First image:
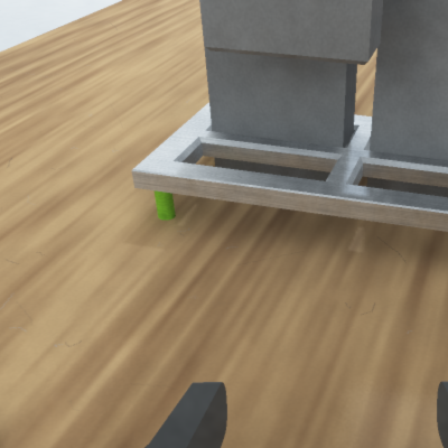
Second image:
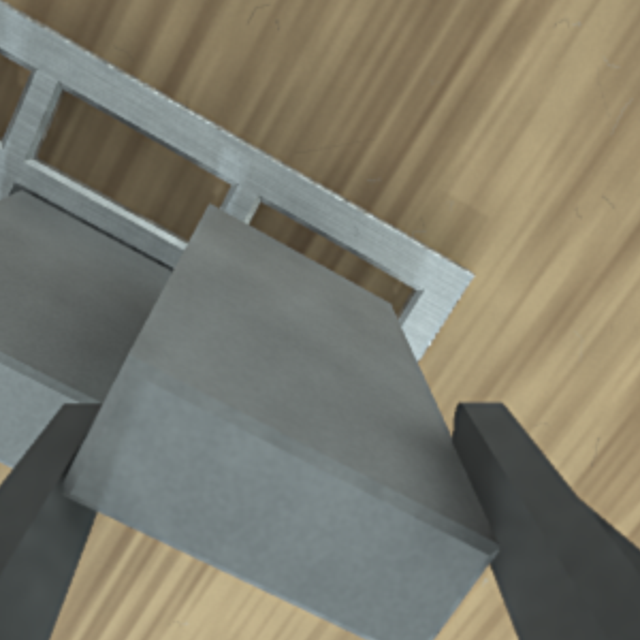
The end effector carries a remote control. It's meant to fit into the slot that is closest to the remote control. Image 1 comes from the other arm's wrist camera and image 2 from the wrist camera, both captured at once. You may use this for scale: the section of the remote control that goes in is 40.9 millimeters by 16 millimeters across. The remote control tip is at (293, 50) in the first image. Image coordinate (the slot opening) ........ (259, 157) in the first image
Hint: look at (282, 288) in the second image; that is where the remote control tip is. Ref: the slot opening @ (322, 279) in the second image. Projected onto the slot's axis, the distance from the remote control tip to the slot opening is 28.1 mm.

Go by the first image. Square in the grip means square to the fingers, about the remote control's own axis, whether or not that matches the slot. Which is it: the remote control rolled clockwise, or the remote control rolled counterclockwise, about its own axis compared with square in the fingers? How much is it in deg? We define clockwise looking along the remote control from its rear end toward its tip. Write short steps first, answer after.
Across its tip, its midline runs from (220, 43) to (369, 56)
Square in the fingers, that would run from (216, 54) to (367, 45)
So it's rolled about 29° clockwise
=> Clockwise, 29 deg
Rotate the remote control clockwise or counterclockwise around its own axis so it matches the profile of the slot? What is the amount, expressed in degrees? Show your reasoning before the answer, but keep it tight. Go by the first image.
Across its tip, its midline runs from (220, 43) to (369, 56)
Matched to the slot, that would run from (220, 43) to (369, 57)
So it's rolled about 0°
=> 0 deg
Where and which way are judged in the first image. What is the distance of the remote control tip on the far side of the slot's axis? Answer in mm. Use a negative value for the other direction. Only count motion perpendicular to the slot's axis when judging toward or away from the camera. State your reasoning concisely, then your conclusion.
The first image: tip at (293, 50), slot at (259, 157)
The second image: tip at (282, 288), slot at (322, 279)
Let g be the gap along the axis, d the offset away from the first image's camera, and s the offset to the right in the first image
s ≈ 9.6 mm
In the first image it looks 25.0 mm out along the axis: 0.93 g + 0.38 d - 0.01 s = 25.0
In the second image it looks 0.6 mm out along the axis: 0.22 g + 0.91 d - 0.34 s = 0.6
Solving: g = 28.0 mm, d = -2.5 mm
=> -2.5
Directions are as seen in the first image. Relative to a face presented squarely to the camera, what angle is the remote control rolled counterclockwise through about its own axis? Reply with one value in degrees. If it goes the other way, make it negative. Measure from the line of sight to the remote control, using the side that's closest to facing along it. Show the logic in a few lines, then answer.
Across its tip, its midline runs from (220, 43) to (369, 56)
Square to the camera, that would run from (215, 49) to (370, 50)
So it's rolled about 16° clockwise
=> -16
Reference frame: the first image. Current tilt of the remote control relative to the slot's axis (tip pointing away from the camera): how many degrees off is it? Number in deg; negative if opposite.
0
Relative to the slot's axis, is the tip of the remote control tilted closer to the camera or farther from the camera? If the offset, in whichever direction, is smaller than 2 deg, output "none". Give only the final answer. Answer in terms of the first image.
none
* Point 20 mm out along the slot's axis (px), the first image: (256, 81)
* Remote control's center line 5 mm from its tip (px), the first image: (293, 27)
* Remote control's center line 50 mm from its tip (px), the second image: (282, 363)
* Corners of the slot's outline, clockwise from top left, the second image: (260, 202), (417, 291), (380, 351), (225, 266)
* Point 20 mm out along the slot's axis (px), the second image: (324, 299)
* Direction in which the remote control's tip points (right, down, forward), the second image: [0.01, -0.37, 0.93]
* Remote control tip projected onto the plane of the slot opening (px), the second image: (283, 260)
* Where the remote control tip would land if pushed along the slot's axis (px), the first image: (294, 161)
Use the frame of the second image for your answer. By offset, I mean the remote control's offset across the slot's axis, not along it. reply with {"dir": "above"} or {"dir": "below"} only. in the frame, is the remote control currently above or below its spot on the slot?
{"dir": "above"}
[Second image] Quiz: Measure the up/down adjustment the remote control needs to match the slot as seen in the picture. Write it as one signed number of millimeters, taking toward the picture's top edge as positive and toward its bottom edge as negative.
-4.3 mm
